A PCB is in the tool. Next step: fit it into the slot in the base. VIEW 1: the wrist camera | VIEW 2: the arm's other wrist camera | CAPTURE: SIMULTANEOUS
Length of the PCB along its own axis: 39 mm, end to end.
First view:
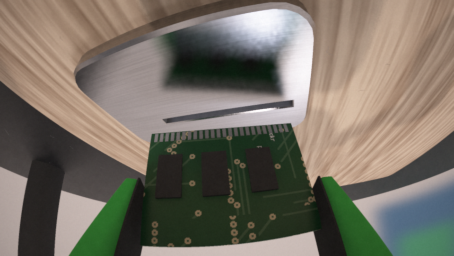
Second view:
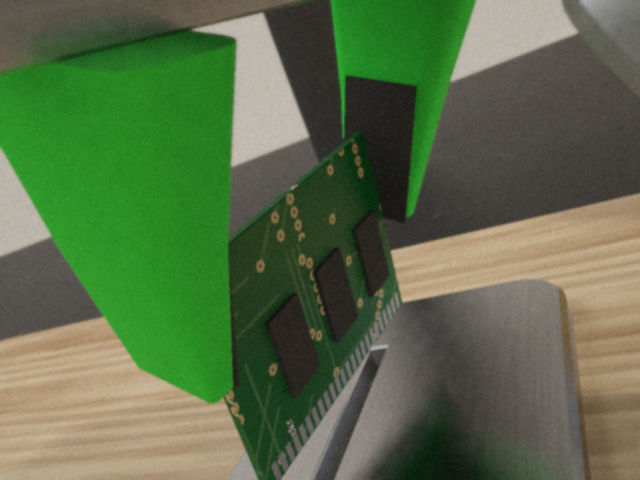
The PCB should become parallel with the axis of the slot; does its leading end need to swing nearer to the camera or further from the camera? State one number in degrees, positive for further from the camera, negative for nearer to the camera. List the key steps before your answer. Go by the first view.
If it were straight, the PCB would be seen about 62° from end-on
It's seen about 51° from end-on
Its tail end leans 62 - 51 = 11° nearer to the camera, so its leading end points further from the camera
Answer: -11

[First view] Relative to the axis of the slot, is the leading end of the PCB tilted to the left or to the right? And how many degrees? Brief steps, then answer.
Leading end at (221, 129)
30 mm back along its center line: (229, 214)
If it were straight, that would be at (221, 217)
The difference has a component of 8.1 px to the right
At about 3.46 px/mm, that's 8.1 / 3.46 = 2.3 mm
Its tail end leans asin(2.3 / 30) = 4° that way, so its leading end points to the left
Answer: 4 degrees left

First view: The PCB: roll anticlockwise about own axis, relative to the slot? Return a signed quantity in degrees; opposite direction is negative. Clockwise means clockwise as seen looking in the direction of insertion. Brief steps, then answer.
Across its leading end, its midline runs from (153, 134) to (288, 124)
Matched to the slot, that would run from (160, 144) to (290, 113)
So it's rolled about 14° clockwise
Answer: -14

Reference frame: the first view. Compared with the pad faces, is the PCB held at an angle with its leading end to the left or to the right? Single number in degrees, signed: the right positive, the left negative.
-5

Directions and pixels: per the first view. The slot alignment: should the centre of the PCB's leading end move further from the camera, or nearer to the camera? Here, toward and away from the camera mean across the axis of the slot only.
Further

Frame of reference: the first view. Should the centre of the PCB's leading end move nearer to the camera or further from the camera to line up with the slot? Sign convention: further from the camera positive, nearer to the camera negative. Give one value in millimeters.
+2.9

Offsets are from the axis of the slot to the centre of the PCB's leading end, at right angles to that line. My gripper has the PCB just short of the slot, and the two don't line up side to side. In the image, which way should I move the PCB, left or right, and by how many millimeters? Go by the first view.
Right, 0.7 mm

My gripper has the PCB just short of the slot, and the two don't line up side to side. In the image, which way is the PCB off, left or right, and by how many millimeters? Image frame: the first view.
Left, 0.7 mm
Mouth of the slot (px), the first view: (223, 113)
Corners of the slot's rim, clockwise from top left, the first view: (161, 119), (293, 100), (292, 106), (166, 124)
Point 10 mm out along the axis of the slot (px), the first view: (223, 136)
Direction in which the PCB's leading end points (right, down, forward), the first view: [-0.09, -0.77, 0.63]
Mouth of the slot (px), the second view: (346, 422)
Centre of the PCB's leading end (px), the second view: (344, 382)
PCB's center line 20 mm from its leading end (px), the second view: (317, 292)
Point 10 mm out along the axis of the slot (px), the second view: (327, 378)
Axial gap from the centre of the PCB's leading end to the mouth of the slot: 8.6 mm
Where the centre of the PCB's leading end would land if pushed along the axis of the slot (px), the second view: (360, 421)
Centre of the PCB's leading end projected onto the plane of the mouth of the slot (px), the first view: (221, 108)

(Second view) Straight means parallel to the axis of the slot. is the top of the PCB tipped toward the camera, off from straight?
yes
